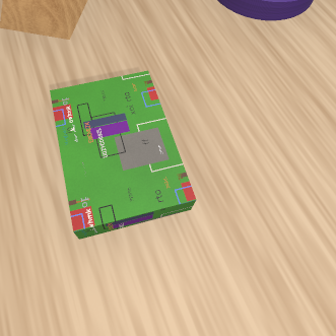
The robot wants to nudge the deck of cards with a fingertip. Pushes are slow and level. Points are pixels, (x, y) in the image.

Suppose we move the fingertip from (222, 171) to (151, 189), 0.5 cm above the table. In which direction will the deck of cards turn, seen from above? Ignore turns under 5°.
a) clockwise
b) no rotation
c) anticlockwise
a
